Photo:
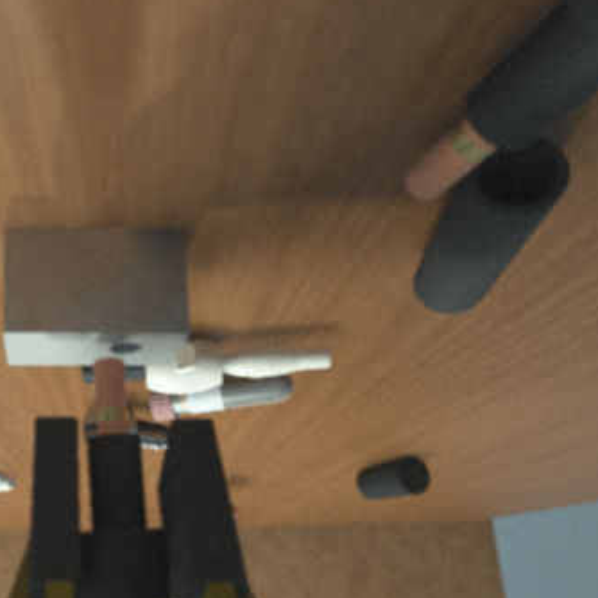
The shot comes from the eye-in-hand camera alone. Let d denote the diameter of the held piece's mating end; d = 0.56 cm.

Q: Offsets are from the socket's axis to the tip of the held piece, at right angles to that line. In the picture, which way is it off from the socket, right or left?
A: left
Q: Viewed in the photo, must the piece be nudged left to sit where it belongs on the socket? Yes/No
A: No
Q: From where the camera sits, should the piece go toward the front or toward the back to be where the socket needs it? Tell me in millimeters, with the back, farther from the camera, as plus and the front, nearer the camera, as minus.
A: +3.8 mm
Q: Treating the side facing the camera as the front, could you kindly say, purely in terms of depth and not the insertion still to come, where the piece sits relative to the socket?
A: In front of it
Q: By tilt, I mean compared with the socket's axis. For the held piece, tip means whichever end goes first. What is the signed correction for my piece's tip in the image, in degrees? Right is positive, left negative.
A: 2°
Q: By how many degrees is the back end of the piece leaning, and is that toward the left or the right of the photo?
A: 2°, toward the right.
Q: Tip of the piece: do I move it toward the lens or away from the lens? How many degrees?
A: Away from the lens, 2°
